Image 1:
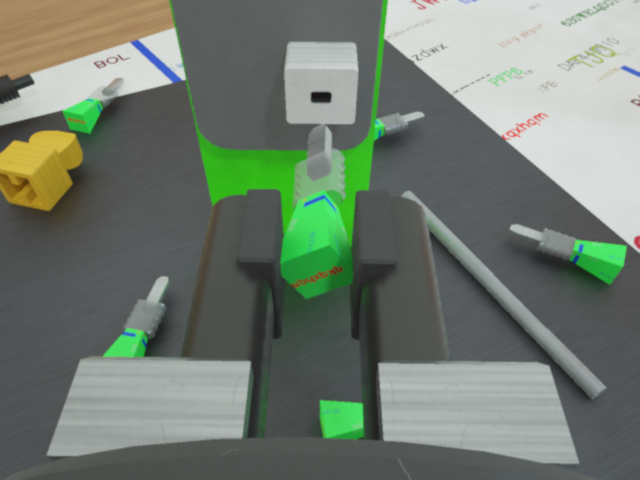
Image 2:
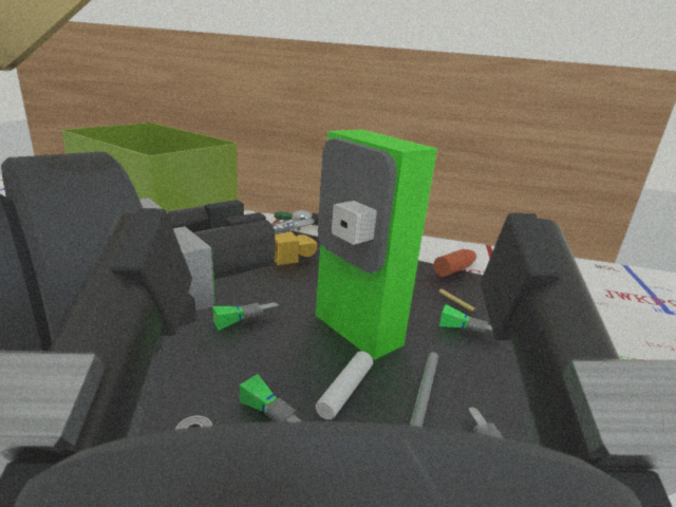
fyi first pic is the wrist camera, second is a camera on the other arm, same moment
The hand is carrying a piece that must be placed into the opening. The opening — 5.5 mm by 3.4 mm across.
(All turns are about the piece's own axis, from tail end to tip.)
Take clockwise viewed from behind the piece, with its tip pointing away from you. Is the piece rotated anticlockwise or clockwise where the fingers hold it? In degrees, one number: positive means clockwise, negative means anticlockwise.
-31.3
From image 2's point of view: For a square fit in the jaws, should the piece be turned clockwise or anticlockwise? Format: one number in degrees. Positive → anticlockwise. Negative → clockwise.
-31.3
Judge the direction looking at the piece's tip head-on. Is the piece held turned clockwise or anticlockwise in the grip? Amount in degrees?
31.3 degrees clockwise
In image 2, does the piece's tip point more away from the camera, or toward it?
Away
